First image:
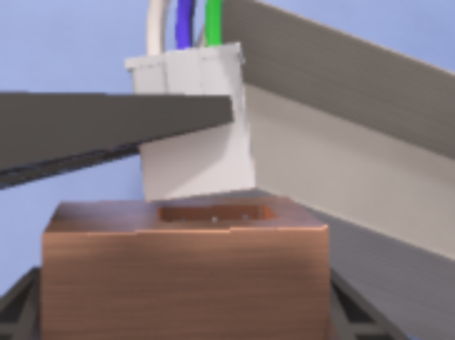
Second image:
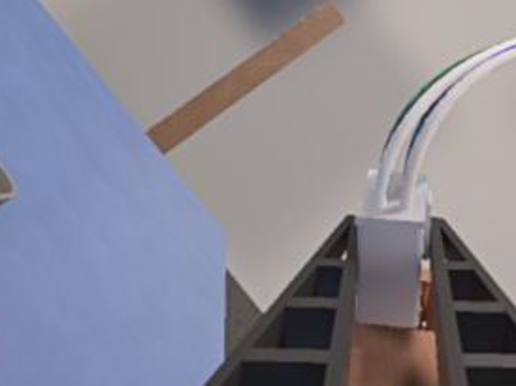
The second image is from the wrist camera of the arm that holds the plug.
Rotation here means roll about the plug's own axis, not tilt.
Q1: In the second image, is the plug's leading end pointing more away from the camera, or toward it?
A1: away
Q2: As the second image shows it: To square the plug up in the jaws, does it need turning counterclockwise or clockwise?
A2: counterclockwise
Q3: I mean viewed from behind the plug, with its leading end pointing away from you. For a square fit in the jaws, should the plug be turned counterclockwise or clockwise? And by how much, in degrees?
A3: counterclockwise, 4.9°
